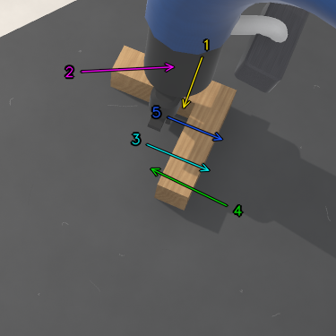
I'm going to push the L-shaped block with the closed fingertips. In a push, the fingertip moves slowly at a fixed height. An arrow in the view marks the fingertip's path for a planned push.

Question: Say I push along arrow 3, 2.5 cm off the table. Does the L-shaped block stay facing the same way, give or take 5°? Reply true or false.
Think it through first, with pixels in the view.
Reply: The push goes from (147, 144) to (208, 170).
In the view, it goes mostly right.
The center of mass is at (179, 117). Projected to the push's height, it's at (180, 112).
The push's line passes below the center of mass.
Pushing right, below the center of mass, turns it counterclockwise.
Answer: false
